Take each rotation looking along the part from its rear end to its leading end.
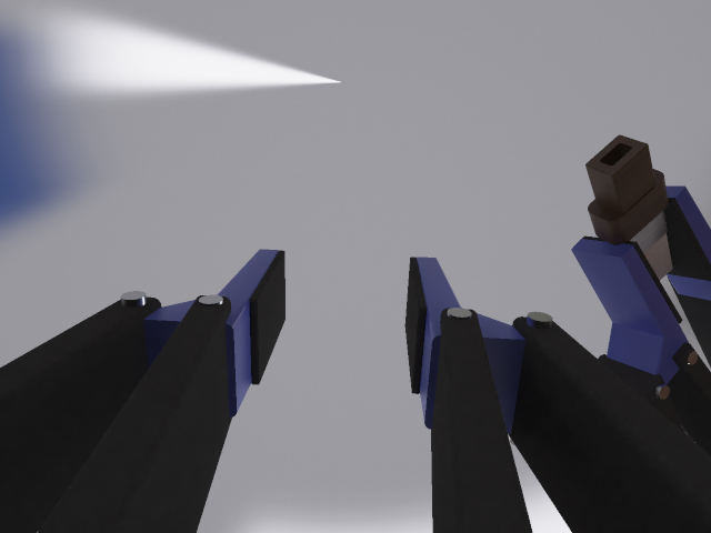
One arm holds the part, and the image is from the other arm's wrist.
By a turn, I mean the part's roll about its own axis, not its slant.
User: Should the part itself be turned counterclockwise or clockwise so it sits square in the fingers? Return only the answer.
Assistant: clockwise

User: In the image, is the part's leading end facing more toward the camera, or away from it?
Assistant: toward

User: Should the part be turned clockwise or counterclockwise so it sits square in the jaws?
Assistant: clockwise
